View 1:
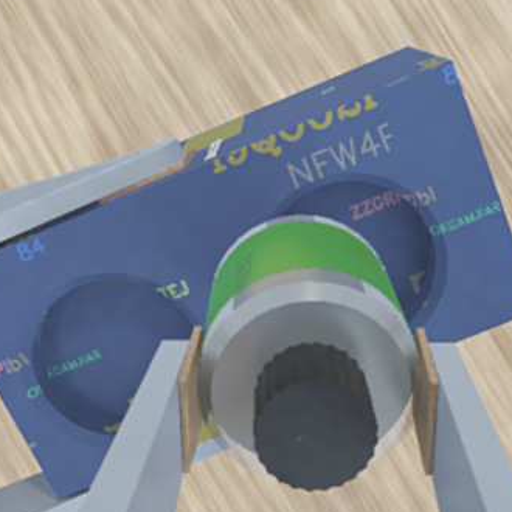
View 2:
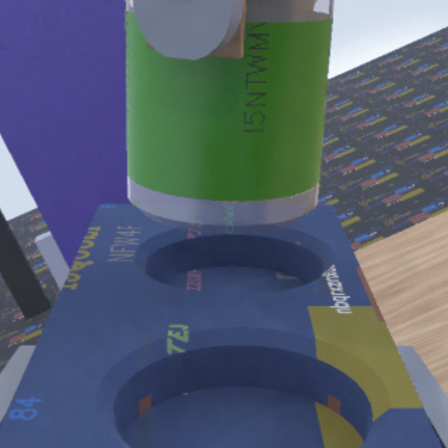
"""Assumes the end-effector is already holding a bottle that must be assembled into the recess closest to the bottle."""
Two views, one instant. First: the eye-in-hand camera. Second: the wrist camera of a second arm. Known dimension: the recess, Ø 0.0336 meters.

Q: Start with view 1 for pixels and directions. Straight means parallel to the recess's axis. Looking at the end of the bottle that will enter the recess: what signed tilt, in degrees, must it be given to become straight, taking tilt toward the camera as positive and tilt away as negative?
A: -2°

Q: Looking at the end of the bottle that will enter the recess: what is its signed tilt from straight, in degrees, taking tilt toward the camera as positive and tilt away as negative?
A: 2°

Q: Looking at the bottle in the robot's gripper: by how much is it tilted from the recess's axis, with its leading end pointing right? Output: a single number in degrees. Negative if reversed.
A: 0

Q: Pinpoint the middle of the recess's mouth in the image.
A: [351, 268]

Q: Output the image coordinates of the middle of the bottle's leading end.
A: [300, 297]

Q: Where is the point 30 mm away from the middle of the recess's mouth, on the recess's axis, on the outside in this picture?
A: [366, 321]

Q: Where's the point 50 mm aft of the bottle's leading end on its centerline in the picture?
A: [315, 433]

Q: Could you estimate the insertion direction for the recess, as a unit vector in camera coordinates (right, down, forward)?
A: [-0.05, -0.31, 0.95]

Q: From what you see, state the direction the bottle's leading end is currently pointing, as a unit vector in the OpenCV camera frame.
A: [-0.05, -0.34, 0.94]

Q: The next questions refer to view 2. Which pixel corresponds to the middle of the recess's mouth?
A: [234, 254]

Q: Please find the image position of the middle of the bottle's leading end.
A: [222, 206]

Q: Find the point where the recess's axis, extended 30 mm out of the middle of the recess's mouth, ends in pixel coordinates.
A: [235, 90]

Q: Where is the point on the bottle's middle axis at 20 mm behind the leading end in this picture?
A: [226, 86]

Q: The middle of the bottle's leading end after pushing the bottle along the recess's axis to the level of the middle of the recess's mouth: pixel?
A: [222, 274]

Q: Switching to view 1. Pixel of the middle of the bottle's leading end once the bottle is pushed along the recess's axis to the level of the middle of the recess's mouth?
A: [298, 277]

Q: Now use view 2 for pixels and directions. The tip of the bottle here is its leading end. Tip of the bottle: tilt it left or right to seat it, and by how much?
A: Right by 2°

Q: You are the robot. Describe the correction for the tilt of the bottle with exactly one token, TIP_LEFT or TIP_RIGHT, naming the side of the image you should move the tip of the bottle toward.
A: TIP_RIGHT
